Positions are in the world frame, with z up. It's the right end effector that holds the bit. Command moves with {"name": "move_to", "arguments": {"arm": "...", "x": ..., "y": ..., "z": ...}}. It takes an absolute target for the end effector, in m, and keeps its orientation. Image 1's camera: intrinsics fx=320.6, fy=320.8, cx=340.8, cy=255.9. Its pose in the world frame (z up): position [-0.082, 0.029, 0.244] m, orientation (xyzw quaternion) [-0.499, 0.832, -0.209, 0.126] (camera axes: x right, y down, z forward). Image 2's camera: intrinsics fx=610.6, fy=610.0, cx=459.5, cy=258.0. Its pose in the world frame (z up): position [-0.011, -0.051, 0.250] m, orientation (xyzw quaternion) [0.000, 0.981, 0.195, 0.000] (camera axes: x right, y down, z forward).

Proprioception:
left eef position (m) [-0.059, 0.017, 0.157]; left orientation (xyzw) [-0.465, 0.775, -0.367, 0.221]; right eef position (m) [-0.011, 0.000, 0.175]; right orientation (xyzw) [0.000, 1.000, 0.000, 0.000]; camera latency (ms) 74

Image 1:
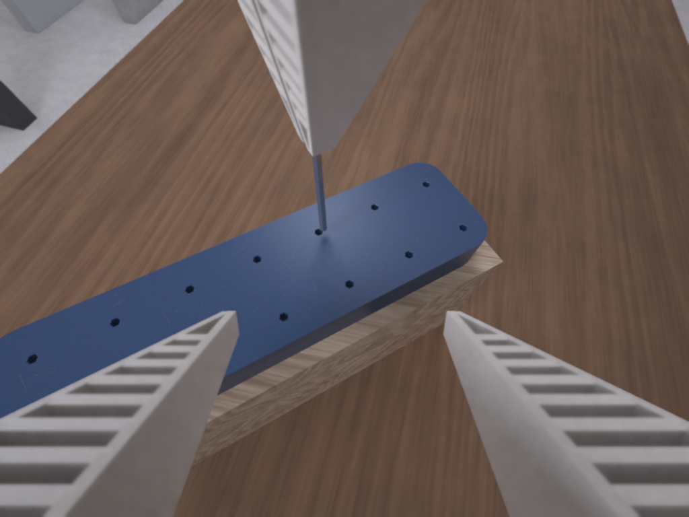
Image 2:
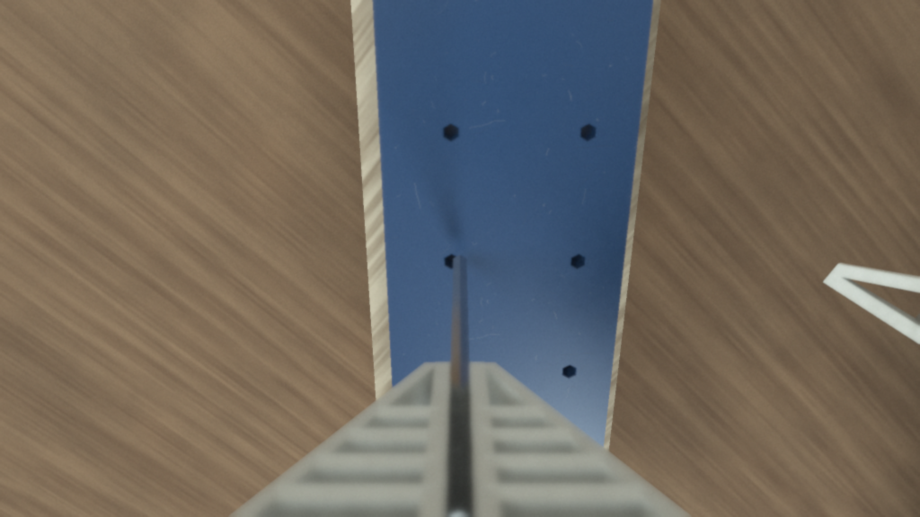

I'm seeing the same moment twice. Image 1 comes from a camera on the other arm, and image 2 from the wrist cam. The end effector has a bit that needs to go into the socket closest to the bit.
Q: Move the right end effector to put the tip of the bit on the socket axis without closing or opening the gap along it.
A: {"name": "move_to", "arguments": {"arm": "right", "x": -0.009, "y": 0.002, "z": 0.175}}
